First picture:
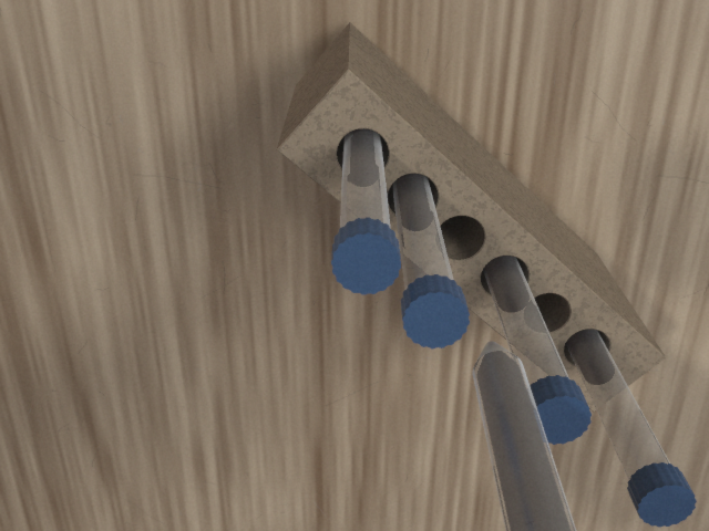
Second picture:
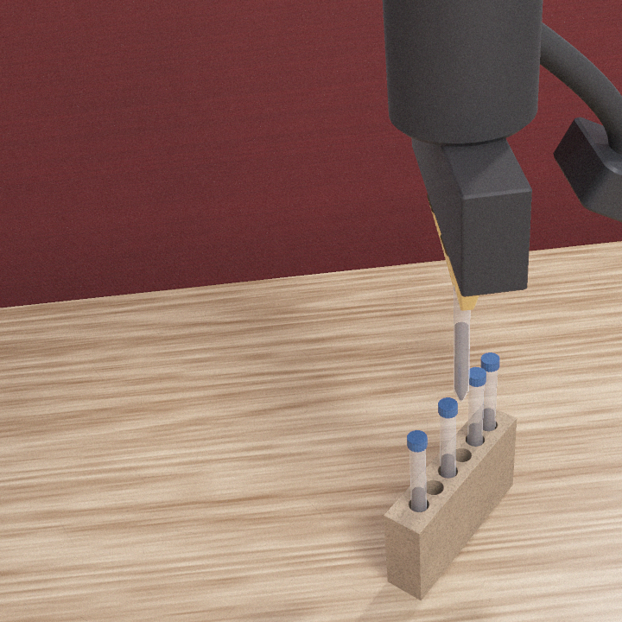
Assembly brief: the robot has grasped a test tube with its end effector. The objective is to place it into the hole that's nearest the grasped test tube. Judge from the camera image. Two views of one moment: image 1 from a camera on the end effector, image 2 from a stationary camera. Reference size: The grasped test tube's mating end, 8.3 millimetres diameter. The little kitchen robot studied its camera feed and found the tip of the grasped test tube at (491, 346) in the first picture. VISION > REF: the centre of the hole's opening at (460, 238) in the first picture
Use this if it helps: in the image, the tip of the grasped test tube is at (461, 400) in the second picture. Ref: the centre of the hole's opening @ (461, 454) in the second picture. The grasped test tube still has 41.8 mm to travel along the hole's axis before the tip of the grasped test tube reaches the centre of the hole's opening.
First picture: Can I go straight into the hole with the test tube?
Yes. It's lined up and straight, so guide it straight in.
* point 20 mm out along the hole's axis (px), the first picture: (473, 281)
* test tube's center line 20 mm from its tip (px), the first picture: (511, 421)
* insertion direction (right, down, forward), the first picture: [0.00, -0.46, 0.89]
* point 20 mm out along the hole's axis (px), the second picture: (462, 429)
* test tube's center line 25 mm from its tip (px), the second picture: (461, 364)
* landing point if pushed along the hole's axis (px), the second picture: (460, 454)
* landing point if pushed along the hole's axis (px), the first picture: (459, 241)
